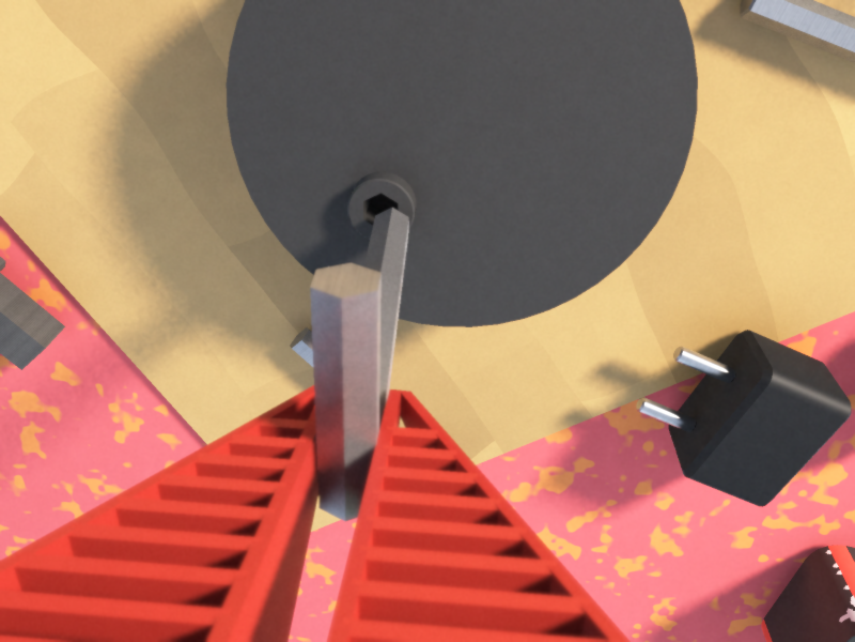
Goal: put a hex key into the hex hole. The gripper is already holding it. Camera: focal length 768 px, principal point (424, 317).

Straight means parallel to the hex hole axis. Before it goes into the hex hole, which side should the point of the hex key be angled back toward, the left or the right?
It should be angled back toward the right.
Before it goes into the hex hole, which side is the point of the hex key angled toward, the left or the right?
It's angled toward the left.
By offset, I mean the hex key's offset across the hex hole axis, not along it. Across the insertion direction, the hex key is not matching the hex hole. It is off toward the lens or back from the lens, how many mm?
Back from the lens, 1.5 mm.
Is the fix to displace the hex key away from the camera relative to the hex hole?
No
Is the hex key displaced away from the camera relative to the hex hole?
Yes
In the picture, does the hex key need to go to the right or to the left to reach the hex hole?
It needs to go to the left.
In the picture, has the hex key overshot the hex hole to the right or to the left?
It has overshot to the right.
